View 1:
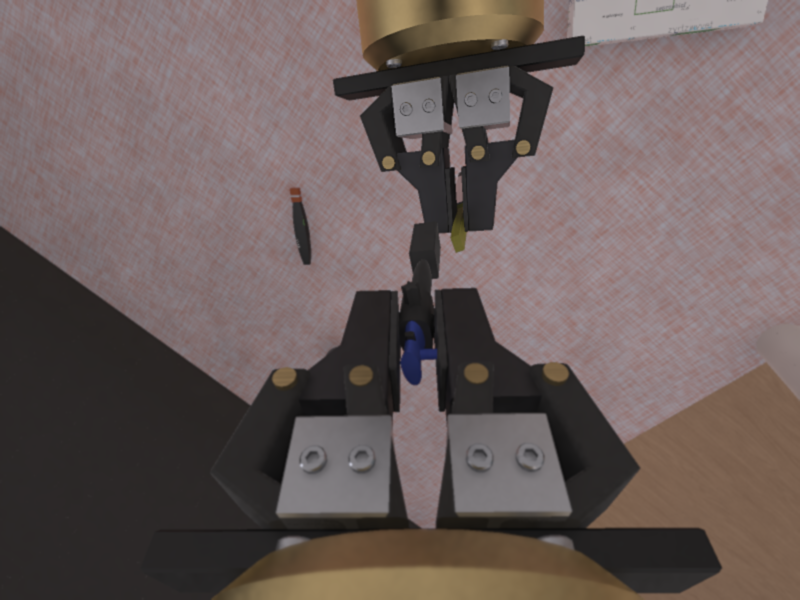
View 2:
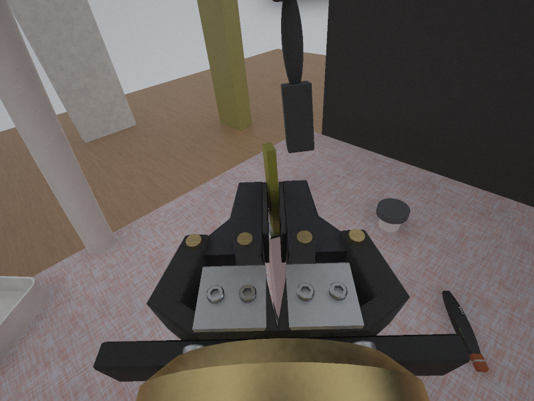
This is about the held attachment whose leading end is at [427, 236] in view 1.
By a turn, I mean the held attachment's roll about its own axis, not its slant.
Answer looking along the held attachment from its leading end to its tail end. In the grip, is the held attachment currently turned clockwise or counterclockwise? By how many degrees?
8 deg clockwise
